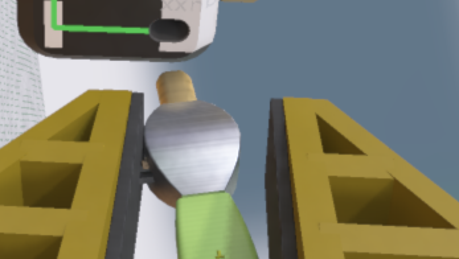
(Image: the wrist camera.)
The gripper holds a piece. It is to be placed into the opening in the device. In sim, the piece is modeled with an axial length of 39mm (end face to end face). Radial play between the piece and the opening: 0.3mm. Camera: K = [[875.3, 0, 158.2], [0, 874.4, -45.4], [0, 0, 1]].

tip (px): (172, 77)
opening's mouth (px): (169, 30)
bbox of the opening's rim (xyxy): [150, 19, 188, 41]
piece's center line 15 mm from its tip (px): (196, 172)
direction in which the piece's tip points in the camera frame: [-0.16, -0.58, 0.80]
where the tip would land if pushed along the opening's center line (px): (170, 37)
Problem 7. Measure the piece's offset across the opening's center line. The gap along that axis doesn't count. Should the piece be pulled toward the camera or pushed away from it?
pulled
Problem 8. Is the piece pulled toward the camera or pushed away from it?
pushed
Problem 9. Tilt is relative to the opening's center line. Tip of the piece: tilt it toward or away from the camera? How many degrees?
Away, 6°
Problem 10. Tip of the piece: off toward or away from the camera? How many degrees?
Toward, 6°
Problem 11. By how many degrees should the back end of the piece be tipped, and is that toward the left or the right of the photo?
8°, toward the left.
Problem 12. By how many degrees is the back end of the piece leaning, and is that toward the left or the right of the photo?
8°, toward the right.
